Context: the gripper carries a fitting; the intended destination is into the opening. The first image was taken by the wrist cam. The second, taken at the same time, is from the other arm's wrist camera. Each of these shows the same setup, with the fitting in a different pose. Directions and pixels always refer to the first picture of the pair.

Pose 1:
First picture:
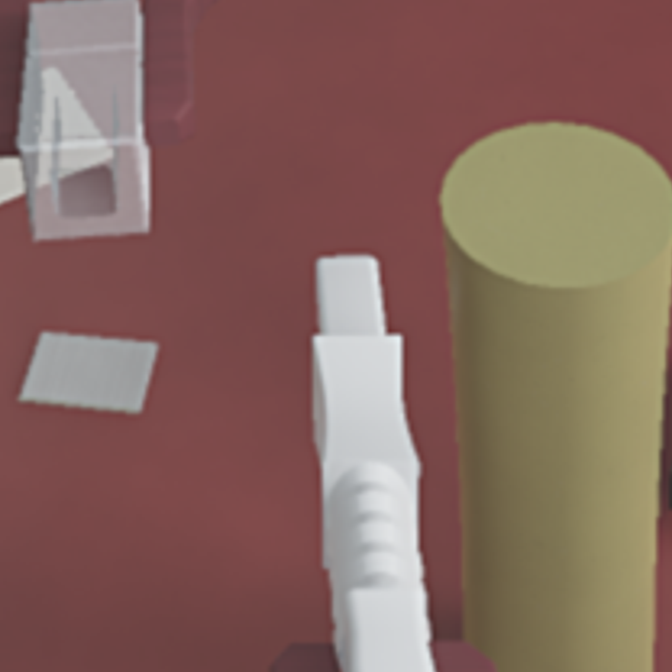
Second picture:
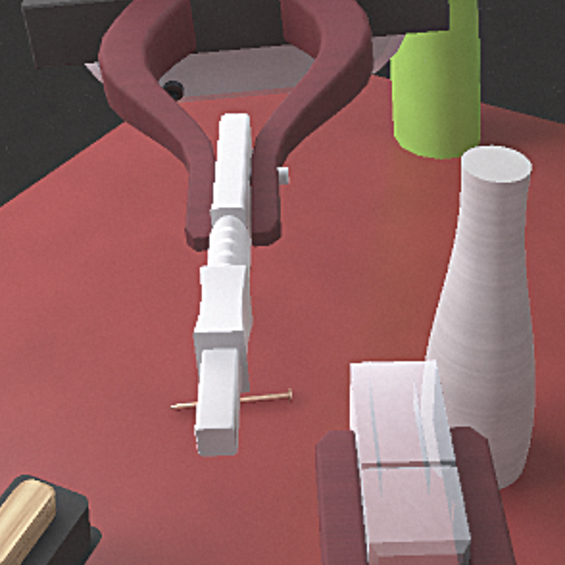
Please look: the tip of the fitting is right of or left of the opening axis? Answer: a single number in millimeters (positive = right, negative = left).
22.1
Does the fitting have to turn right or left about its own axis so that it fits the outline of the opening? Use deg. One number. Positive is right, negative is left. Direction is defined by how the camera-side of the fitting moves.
-2.5
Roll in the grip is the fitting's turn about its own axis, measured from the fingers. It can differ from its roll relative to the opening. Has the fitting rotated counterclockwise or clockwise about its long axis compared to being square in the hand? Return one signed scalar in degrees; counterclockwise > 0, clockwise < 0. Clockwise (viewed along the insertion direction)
1.6
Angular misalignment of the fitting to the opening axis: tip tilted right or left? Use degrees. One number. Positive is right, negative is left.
1.8
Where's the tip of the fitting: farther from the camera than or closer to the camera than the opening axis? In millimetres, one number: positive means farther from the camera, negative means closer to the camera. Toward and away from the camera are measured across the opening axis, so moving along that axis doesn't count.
9.4

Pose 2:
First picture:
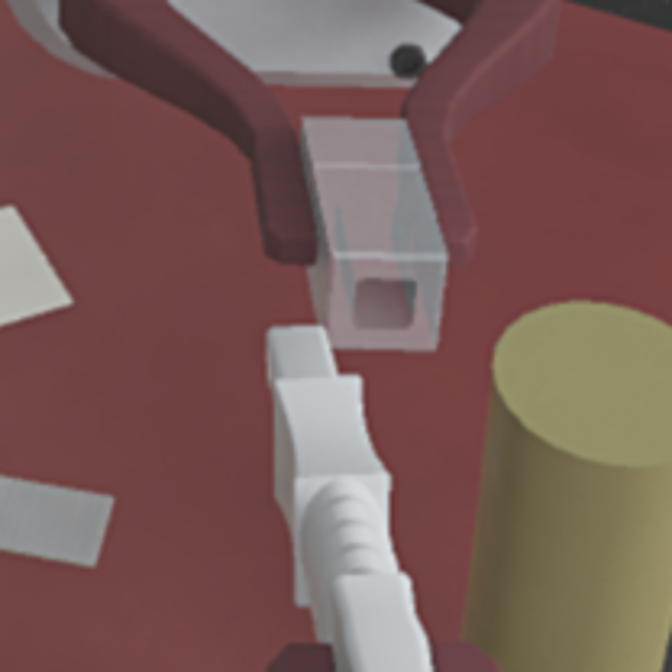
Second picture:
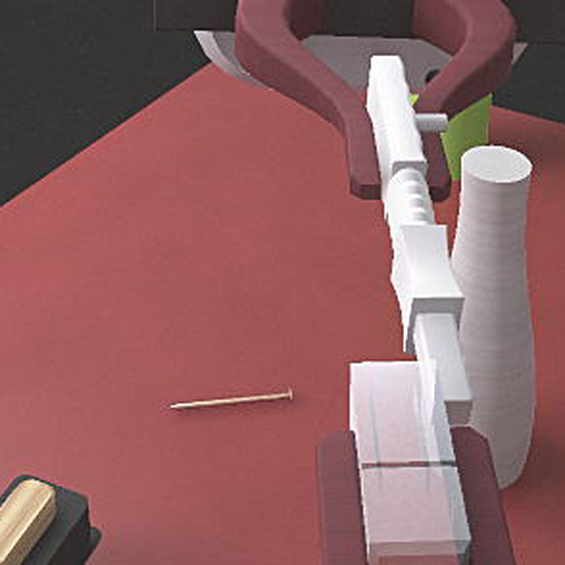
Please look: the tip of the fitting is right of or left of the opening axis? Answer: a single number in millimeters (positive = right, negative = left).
-8.5
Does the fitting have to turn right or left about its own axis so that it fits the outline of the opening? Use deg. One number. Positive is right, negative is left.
3.6
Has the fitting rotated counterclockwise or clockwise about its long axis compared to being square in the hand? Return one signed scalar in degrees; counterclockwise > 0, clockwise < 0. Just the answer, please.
0.3
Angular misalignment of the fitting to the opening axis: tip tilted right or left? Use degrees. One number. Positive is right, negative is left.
-2.6
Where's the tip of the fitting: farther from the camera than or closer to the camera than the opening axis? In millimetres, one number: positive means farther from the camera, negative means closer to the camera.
2.8

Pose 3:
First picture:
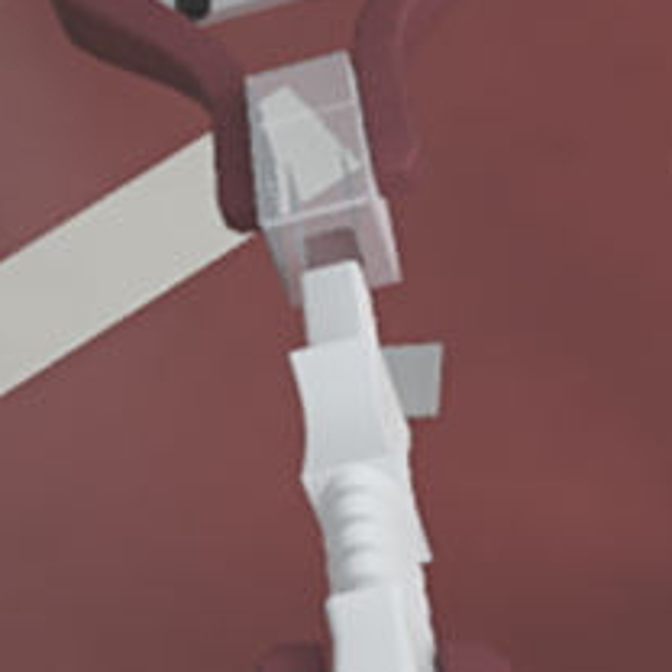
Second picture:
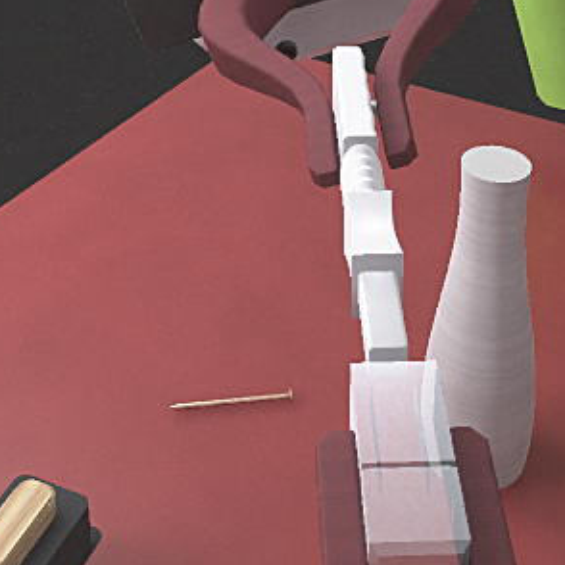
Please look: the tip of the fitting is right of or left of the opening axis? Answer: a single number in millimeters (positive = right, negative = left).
0.0
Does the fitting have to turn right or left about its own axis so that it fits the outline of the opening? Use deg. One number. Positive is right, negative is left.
0.0
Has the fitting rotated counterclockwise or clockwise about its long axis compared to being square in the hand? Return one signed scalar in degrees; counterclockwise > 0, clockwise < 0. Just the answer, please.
17.0
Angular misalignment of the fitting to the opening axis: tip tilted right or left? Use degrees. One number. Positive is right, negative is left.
0.0
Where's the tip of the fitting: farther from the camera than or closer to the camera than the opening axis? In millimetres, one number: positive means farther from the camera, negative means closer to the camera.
0.0
